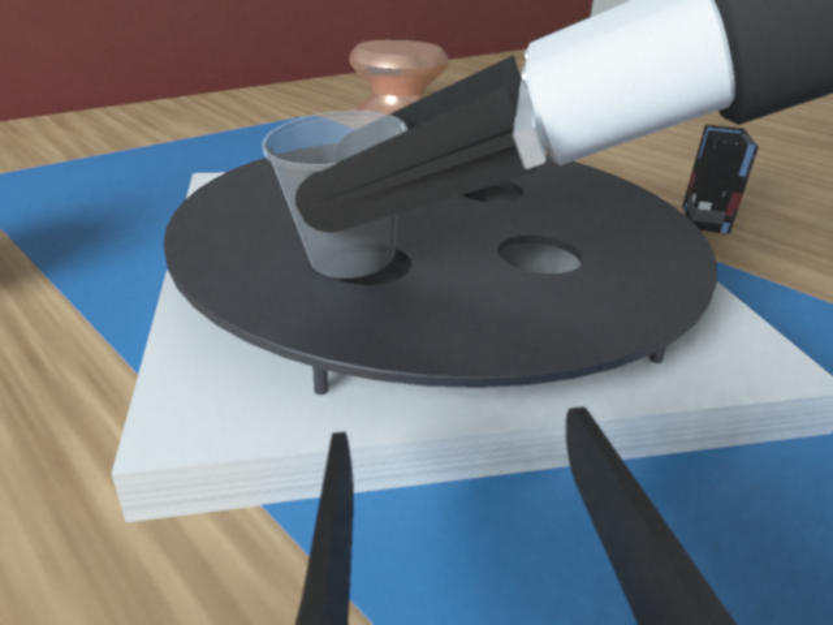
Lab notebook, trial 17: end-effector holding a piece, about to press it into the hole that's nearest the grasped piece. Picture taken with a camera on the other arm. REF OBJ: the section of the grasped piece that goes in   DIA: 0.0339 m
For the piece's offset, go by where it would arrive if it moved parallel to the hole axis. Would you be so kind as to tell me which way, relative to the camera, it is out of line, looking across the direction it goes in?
Away from the camera

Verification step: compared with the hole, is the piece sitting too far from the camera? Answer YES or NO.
YES

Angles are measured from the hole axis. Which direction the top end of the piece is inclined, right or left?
It is inclined to the left.

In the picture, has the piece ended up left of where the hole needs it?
Yes

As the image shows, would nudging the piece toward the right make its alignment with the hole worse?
No

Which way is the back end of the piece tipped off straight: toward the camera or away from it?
The back end is tipped toward the camera.

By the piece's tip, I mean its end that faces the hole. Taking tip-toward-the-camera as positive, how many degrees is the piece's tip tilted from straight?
-4 degrees

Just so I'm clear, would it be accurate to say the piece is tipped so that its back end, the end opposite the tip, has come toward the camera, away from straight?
Yes
